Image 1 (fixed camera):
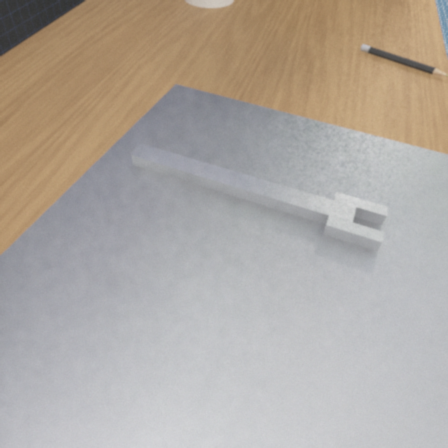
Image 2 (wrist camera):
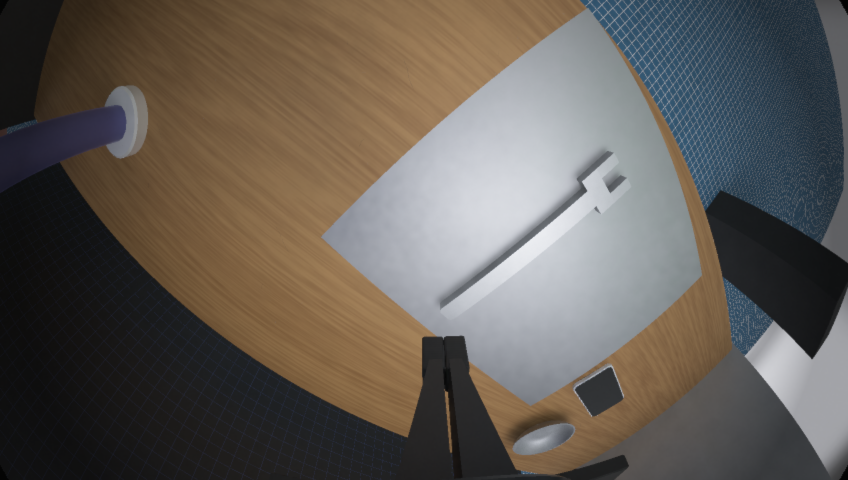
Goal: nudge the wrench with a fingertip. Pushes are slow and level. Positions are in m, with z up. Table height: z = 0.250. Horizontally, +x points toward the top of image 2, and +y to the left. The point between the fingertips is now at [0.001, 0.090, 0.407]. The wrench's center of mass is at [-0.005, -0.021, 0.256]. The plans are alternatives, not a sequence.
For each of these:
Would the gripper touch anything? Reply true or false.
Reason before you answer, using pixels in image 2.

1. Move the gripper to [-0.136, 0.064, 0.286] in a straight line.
Path of the gripper's tip: [442, 348] to [455, 357]
Height above the table: 0.157 m to 0.036 m
Nothing is in the way.
Answer: false

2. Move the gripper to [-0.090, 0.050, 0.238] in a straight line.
Path of the gripper's tip: [442, 348] to [465, 299]
Height above the table: 0.157 m to -0.012 m
After 0.169 m, a finger hits the wrench at [472, 295].
Answer: true

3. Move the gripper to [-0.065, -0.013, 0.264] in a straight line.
Path of the gripper's tip: [442, 348] to [528, 291]
Height above the table: 0.157 m to 0.014 m
Nothing is in the way.
Answer: false
